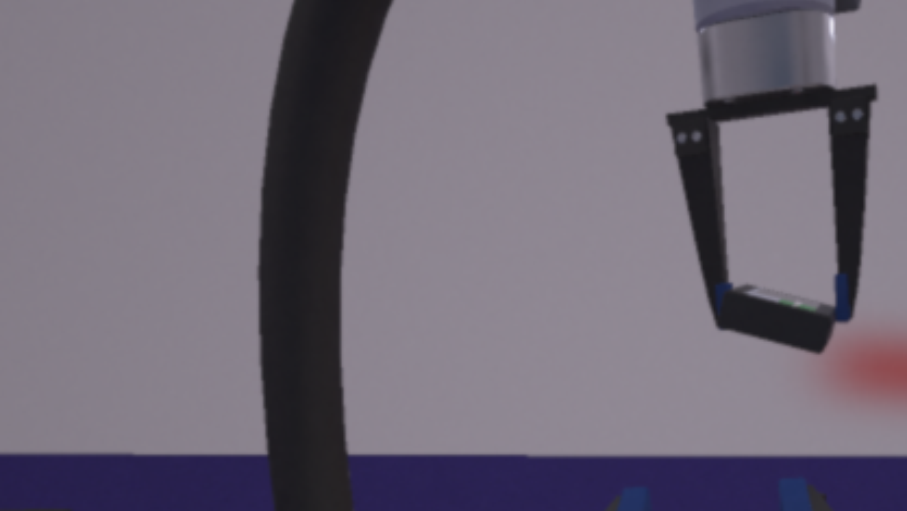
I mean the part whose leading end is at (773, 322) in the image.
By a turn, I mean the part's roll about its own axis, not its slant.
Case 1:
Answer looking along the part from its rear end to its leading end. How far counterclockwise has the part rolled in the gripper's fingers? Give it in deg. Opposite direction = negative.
18.4
